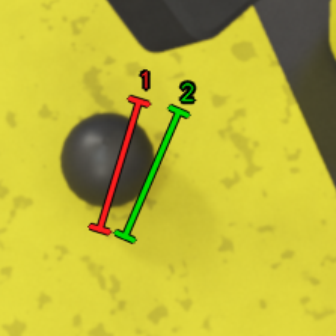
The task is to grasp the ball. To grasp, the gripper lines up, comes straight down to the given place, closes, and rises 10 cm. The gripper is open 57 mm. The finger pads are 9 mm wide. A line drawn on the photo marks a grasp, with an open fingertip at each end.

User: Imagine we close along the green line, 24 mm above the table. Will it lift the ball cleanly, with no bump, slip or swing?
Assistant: No
